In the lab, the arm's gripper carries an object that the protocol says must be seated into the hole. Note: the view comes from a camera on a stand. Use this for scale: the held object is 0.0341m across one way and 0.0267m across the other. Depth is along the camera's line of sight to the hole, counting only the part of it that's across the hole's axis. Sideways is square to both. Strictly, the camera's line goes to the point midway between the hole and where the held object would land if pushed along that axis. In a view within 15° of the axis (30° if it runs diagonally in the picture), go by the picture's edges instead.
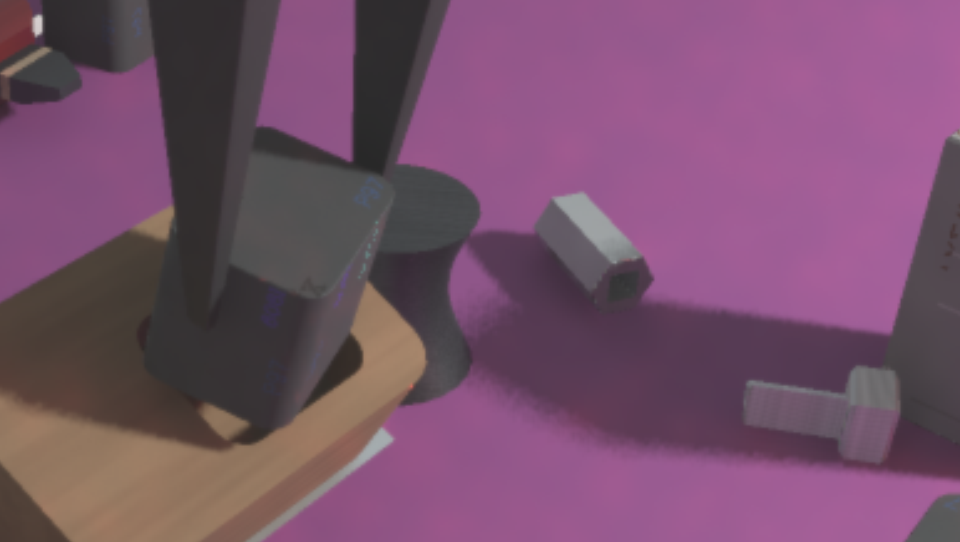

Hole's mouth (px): (253, 345)
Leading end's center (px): (250, 341)
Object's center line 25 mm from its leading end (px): (280, 229)
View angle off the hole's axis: 40°
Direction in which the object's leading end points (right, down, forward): [-0.21, 0.65, 0.73]
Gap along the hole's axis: 0.39 cm
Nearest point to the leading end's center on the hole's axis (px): (261, 332)
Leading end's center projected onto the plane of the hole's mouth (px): (242, 354)
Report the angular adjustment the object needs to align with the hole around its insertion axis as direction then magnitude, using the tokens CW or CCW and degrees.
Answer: CW 18
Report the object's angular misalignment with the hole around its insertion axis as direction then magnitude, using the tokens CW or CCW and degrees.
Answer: CCW 18
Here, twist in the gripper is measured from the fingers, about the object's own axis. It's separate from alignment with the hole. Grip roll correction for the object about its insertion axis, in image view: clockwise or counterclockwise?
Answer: clockwise
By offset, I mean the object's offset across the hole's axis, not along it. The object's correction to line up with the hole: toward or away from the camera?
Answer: Away
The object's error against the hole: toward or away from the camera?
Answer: Toward
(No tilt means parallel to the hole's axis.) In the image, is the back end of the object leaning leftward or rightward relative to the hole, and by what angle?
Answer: Leftward, 12°
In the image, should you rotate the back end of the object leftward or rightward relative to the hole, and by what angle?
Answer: Rightward, 12°
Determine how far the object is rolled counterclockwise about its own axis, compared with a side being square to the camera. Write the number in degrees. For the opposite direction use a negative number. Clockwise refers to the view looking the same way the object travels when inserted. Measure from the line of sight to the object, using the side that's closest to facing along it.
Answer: -14
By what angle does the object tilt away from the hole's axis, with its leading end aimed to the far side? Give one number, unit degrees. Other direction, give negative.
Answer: -5
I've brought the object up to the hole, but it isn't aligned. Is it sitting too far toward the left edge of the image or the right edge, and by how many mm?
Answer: The left edge, 0.8 mm
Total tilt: 13°
